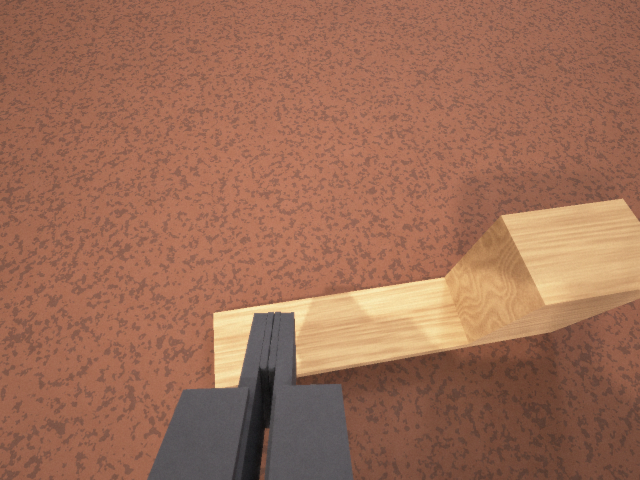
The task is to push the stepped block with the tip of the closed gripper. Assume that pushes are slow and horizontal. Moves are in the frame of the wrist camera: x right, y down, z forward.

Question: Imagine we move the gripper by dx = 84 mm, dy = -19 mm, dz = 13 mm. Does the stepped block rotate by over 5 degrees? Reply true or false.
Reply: false
